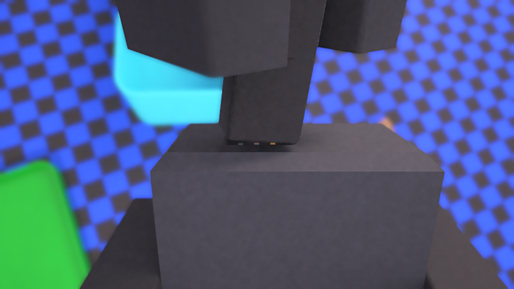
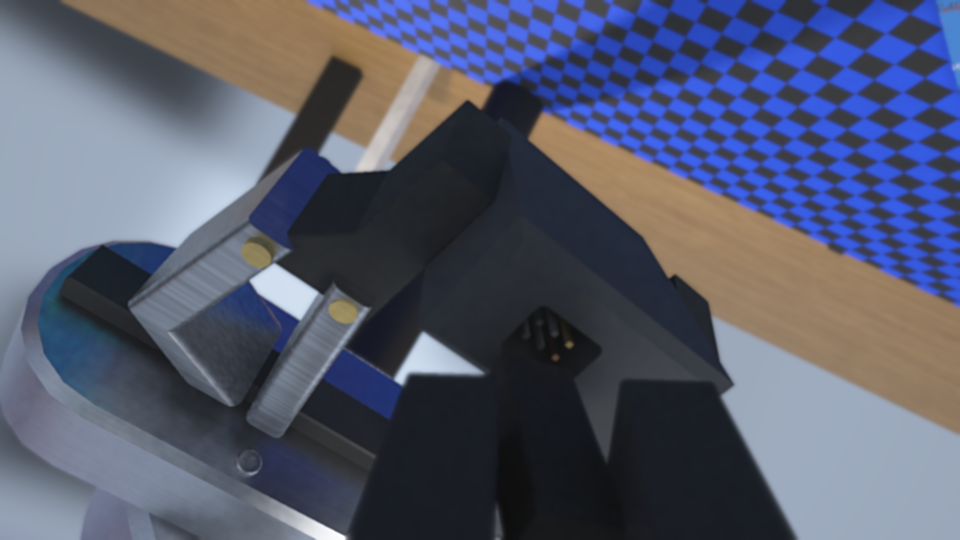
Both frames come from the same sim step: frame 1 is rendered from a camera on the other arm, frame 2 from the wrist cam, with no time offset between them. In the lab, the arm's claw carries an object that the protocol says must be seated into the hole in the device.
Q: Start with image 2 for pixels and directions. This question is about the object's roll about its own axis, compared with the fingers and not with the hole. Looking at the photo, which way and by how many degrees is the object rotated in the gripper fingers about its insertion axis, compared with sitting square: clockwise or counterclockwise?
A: clockwise, 25.2°

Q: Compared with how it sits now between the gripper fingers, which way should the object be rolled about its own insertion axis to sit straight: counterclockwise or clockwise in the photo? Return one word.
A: counterclockwise

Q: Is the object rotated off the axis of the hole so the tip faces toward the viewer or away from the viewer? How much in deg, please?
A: 5.8° toward

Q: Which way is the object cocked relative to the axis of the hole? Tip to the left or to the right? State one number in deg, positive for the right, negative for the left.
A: -5.6

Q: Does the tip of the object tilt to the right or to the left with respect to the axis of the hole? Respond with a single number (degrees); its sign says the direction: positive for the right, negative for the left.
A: -5.6

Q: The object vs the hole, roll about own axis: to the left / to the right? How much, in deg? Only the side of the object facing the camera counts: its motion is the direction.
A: 15.3° left

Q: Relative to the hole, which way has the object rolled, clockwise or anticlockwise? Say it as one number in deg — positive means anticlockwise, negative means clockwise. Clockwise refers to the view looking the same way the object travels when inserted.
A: 15.3

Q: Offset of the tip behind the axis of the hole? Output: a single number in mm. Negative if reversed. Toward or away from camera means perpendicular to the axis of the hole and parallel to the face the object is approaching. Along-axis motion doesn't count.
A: 2.9

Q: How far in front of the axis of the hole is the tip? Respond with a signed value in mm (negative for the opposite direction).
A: -2.9
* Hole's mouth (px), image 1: (259, 136)
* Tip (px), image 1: (257, 133)
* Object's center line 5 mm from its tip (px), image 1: (262, 97)
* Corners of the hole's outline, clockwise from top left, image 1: (226, 129), (291, 129), (297, 145), (221, 145)
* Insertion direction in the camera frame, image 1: [0.00, 0.95, 0.31]
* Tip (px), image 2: (524, 382)
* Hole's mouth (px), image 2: (551, 349)
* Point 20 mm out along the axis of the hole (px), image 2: (577, 472)
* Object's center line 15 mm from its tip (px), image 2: (552, 483)
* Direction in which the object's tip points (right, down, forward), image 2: [-0.13, -0.52, 0.85]
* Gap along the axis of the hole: 1.8 mm
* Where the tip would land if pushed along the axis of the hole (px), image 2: (522, 373)
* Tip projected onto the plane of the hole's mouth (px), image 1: (257, 146)

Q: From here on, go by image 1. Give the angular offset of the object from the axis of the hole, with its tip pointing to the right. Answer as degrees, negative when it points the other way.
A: -8.1

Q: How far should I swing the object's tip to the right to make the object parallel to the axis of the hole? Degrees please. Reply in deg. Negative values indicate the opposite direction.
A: 8.1

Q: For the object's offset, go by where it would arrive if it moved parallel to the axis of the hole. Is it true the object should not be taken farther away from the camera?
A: No

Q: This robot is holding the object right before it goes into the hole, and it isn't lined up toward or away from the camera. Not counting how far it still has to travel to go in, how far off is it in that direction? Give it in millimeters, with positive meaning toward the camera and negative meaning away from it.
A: +4.9 mm
